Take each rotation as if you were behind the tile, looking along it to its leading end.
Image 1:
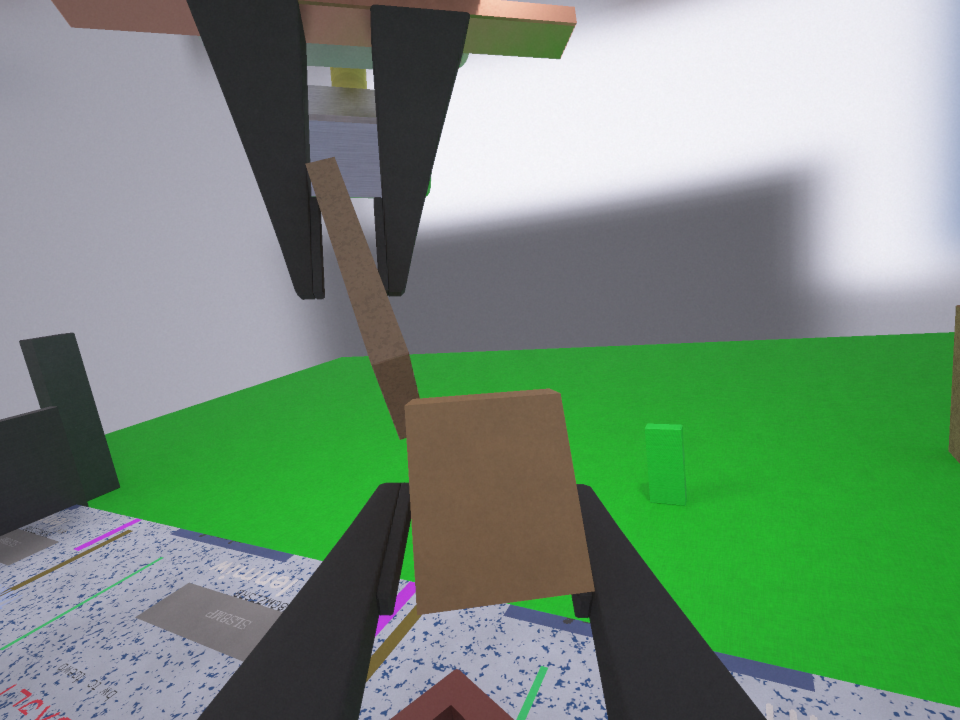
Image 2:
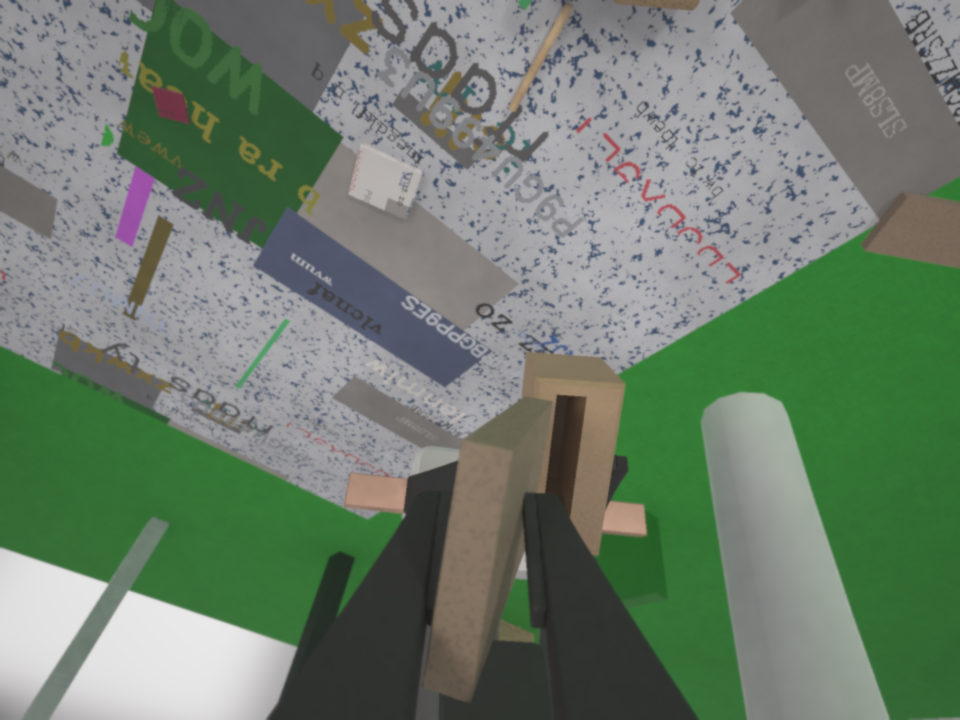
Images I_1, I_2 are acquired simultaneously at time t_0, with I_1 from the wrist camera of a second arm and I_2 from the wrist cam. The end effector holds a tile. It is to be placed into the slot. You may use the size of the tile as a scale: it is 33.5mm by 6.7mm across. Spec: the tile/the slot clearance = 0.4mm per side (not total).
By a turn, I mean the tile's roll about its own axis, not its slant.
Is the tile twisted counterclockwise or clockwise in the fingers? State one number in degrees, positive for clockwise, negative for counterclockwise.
9
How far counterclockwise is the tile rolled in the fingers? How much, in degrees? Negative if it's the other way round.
-9
